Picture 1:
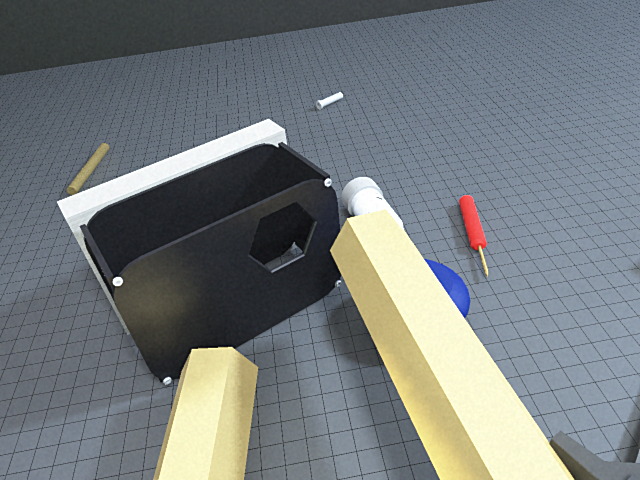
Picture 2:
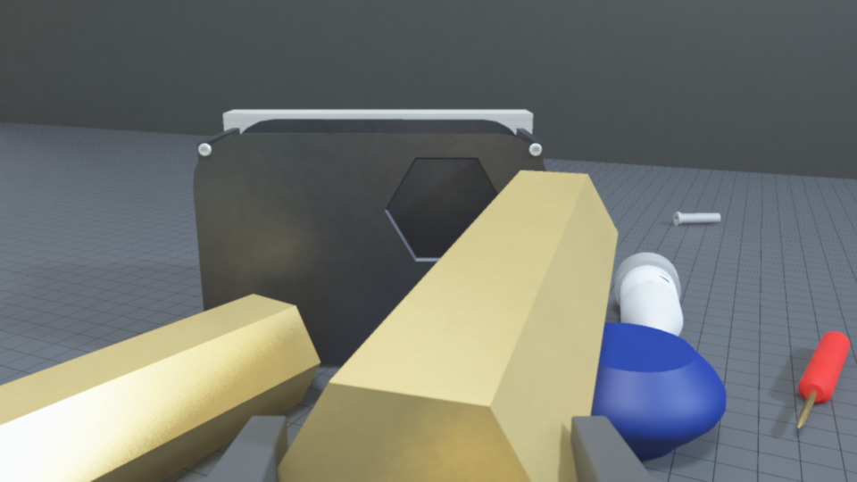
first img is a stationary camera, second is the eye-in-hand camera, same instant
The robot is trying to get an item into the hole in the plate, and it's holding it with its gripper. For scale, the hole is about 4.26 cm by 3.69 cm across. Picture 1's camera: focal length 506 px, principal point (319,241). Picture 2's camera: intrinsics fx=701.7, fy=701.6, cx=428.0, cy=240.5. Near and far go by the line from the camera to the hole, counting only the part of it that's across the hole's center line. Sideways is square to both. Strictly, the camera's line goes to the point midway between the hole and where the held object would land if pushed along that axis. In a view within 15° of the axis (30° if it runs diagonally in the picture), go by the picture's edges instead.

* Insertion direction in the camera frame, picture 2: [-0.02, -0.26, 0.96]
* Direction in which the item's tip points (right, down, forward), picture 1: [-0.29, -0.62, 0.73]
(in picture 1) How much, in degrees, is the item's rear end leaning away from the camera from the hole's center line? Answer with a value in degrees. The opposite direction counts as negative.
-8
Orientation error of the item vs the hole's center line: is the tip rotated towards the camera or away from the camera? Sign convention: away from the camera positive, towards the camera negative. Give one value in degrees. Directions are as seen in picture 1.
8
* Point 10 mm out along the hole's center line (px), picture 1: (293,247)
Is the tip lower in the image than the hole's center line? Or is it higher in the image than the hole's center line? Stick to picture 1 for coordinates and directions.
Higher
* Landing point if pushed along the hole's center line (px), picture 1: (331,211)
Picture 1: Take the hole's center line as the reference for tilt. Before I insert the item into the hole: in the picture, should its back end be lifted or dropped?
Lifted
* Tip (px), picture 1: (367,240)
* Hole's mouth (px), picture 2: (445,210)
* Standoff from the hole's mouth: 32.8 mm
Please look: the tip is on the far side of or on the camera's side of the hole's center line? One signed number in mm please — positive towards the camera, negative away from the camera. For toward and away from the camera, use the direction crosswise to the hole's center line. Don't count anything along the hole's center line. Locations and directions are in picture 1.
-15.1
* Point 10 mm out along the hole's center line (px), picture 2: (447,216)
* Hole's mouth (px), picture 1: (283,238)
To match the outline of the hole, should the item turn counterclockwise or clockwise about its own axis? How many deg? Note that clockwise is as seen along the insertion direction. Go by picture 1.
0°
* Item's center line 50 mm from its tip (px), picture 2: (525,279)
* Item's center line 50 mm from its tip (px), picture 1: (407,308)
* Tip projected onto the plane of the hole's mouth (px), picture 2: (534,205)
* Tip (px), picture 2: (550,227)
